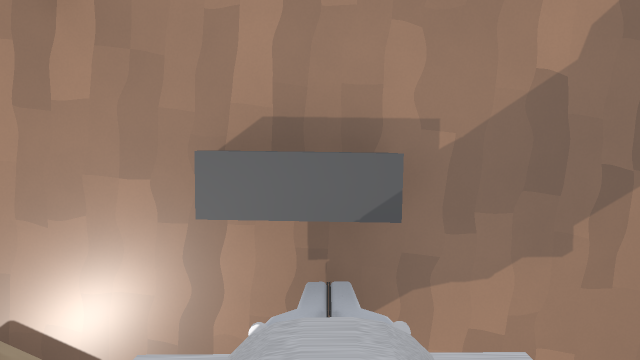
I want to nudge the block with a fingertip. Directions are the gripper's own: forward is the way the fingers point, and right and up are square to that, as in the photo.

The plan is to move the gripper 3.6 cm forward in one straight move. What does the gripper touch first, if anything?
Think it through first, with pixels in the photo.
Path of the gripper's tip: (328, 311) to (328, 278)
Height above the table: 1.1 cm to -2.6 cm
After 1.2 cm, a finger hits the table at (329, 272).
Answer: The table
